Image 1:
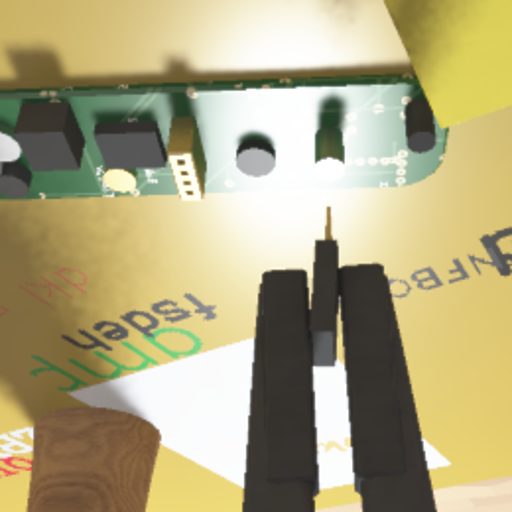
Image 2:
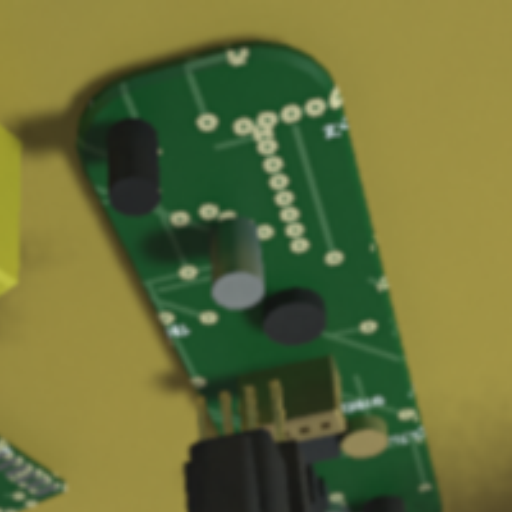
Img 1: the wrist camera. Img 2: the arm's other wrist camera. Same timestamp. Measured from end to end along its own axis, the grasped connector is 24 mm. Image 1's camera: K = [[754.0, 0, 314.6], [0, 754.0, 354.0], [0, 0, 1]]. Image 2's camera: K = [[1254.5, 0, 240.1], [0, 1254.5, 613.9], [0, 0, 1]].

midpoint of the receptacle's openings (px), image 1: (185, 178)
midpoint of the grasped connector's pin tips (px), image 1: (329, 222)
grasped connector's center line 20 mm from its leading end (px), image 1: (324, 326)
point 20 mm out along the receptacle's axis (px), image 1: (175, 271)
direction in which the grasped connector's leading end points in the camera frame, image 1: [0.05, -0.87, 0.49]
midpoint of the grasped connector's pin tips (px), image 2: (237, 391)
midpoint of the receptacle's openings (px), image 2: (293, 433)
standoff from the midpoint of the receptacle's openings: 1.16 cm
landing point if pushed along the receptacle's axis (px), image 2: (230, 300)
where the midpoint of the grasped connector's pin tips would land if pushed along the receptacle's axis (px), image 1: (328, 169)
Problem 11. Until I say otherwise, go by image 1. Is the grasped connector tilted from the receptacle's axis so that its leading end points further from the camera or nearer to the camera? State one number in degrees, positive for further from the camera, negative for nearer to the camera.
-1
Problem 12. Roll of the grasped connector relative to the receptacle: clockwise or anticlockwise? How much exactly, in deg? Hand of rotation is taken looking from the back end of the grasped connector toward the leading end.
0°
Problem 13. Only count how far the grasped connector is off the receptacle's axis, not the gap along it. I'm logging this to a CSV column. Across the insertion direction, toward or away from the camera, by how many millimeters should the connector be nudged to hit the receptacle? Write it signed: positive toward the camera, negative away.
-4.5
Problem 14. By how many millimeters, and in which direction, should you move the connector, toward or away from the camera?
4.5 mm away from the camera
